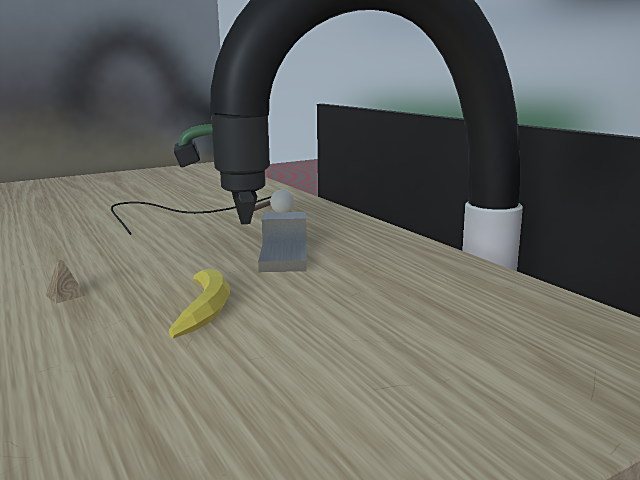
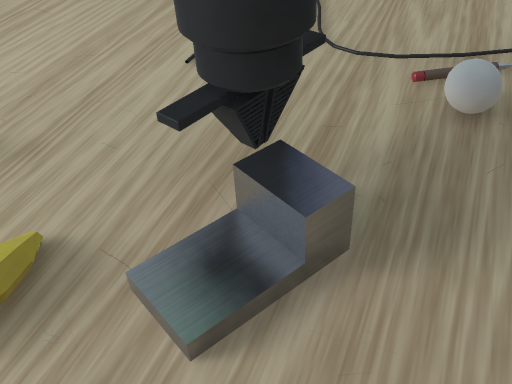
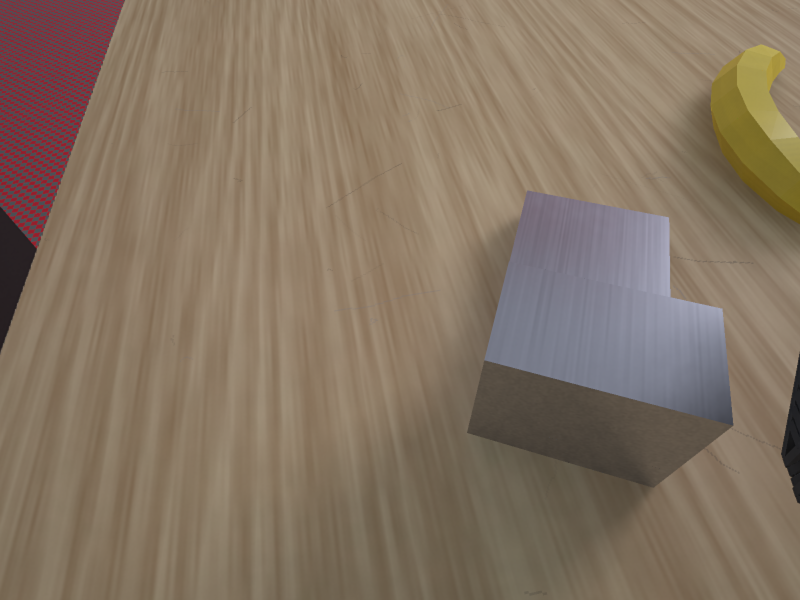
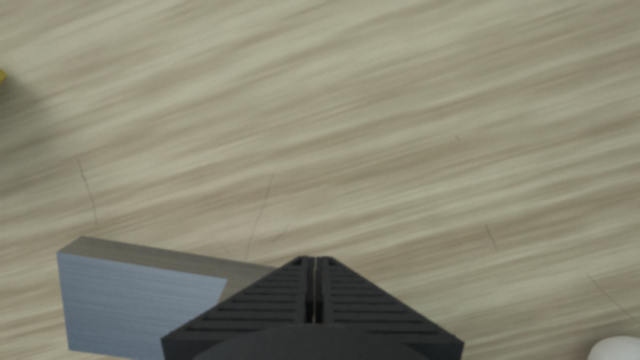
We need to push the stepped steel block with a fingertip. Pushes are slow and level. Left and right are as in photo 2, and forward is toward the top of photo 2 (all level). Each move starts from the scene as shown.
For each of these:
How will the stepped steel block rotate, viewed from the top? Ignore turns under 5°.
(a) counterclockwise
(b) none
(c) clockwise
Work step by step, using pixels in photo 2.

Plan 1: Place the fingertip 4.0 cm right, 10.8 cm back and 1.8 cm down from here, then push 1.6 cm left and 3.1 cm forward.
Center of mass: (263, 233)
Path: (336, 292) to (299, 248)
Looking along the push, its line passes 1.3 cm right of the center of mass.
Pushing on the right turns it counterclockwise.
Answer: a

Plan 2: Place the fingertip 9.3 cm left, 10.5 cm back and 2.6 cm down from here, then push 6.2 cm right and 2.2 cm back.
Center of mass: (263, 233)
Path: (77, 307) to (193, 340)
Looking along the push, its line passes 6.8 cm right of the center of mass.
Pushing on the right turns it counterclockwise.
Answer: a

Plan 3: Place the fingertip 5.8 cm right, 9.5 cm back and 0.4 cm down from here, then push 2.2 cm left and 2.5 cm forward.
Center of mass: (263, 233)
Path: (371, 252) to (321, 220)
Looking along the push, its line passes 2.2 cm right of the center of mass.
Pushing on the right turns it counterclockwise.
Answer: a

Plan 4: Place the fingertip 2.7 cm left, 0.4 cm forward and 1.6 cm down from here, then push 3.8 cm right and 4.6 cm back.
Center of mass: (263, 233)
Path: (215, 159) to (274, 203)
Looking along the push, its line passes 2.1 cm left of the center of mass.
Pushing on the left turns it clockwise.
Answer: c

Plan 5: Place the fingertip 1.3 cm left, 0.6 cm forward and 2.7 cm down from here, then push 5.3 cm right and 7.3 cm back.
Center of mass: (263, 233)
Path: (237, 169) to (327, 245)
Looking along the push, its line passes 2.9 cm left of the center of mass.
Pushing on the left turns it clockwise.
Answer: c
